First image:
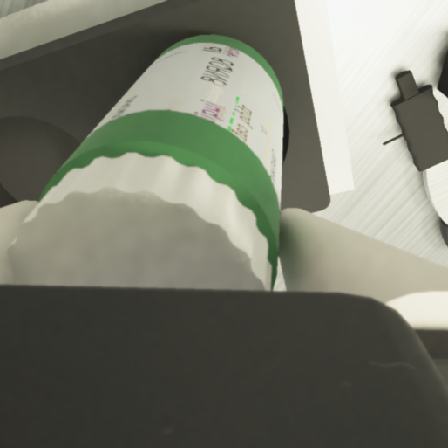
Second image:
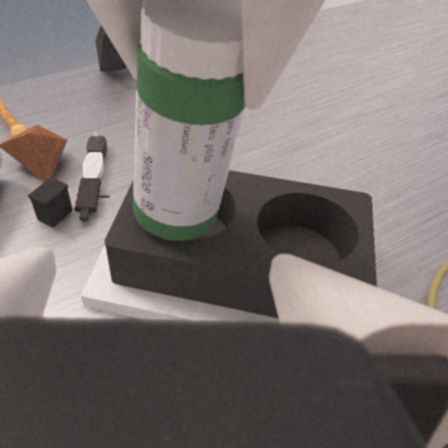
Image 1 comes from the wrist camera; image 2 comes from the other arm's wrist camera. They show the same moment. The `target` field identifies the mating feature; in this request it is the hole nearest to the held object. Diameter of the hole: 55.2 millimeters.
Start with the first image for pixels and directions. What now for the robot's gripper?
Tilt the held object's rear end 6° right, pivoting on its leading end. Move the held object 11.9 mm farther from the camera. Then slide it straight in.

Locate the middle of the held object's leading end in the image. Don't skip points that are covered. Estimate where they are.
(210, 109)

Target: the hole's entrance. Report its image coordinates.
(206, 140)

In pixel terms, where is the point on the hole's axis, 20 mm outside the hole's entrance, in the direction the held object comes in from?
(204, 164)

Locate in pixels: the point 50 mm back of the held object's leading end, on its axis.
(184, 177)

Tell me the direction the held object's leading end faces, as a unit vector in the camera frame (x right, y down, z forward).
[0.18, -0.55, 0.81]

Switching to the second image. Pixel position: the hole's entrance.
(187, 204)

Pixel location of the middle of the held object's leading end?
(174, 211)

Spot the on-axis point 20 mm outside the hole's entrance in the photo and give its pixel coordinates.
(188, 175)

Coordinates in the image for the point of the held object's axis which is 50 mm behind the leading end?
(186, 132)

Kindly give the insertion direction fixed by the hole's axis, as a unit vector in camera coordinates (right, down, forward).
[-0.02, 0.60, 0.80]

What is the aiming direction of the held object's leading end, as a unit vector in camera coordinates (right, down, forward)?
[-0.11, 0.55, 0.83]

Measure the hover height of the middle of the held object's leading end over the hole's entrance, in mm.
3.7 mm

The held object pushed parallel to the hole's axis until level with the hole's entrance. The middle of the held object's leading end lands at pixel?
(174, 216)

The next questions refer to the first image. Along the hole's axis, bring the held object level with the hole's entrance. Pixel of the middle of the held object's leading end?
(211, 105)
